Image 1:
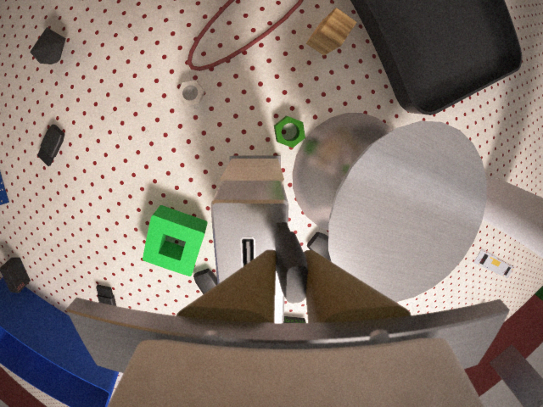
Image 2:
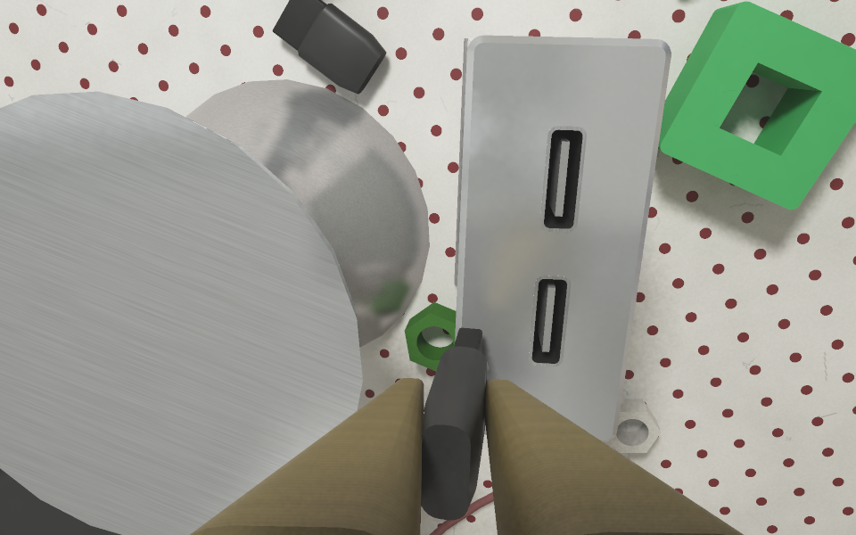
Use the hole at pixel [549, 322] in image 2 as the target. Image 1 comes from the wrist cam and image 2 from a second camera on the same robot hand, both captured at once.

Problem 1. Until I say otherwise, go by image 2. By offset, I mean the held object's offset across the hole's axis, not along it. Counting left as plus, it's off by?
15.3 mm
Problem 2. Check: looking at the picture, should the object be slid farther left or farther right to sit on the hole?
Farther right
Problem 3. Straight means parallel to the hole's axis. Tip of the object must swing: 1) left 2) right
1
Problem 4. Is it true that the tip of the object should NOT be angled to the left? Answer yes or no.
no
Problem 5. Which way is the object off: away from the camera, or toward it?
away
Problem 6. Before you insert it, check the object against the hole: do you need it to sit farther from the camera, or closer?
Closer
